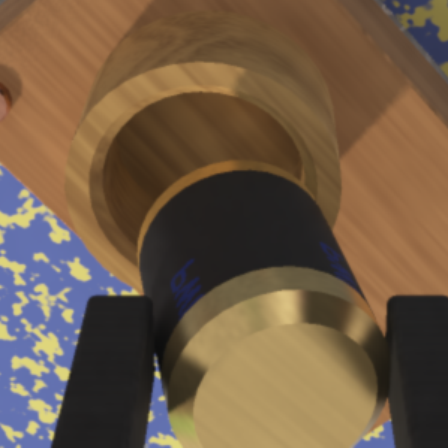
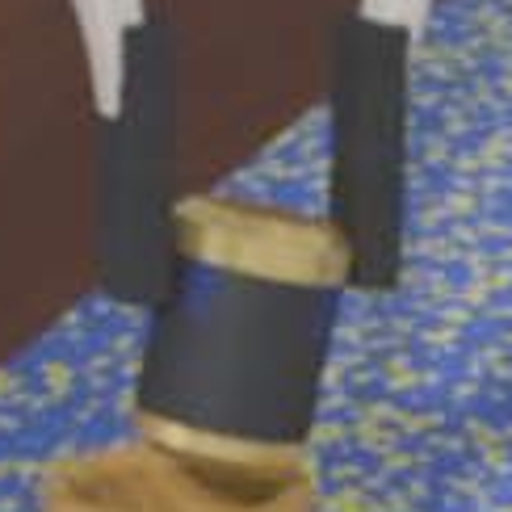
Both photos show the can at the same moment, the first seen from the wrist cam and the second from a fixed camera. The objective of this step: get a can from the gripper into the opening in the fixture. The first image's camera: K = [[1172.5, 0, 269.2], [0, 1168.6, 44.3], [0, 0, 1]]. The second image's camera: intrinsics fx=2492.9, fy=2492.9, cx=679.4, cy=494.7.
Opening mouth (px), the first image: [203, 189]
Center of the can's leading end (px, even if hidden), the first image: [229, 235]
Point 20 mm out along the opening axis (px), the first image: [192, 291]
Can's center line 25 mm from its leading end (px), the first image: [277, 376]
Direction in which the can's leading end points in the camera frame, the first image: [-0.21, -0.36, 0.91]
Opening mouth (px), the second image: [178, 482]
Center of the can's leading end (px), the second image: [214, 454]
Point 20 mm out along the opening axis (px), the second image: [180, 314]
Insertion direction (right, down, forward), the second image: [-0.07, 0.95, 0.30]
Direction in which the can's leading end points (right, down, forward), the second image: [-0.24, 0.95, 0.18]
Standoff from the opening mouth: 4 mm
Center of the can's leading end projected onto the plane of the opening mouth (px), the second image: [214, 488]
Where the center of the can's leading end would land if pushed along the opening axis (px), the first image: [230, 216]
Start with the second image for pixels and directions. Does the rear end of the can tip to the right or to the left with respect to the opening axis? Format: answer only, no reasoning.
Right
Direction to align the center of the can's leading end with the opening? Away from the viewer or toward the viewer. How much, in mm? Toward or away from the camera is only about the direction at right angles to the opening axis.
Away, 2 mm
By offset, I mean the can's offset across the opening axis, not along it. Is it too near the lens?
Yes
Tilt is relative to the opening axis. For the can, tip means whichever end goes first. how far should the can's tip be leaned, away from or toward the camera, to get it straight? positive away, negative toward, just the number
+5°
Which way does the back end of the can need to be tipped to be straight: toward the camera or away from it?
The back end needs to be tipped toward the camera.
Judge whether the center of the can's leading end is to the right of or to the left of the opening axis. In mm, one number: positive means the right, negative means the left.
4
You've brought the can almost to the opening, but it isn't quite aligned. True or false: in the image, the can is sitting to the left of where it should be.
False
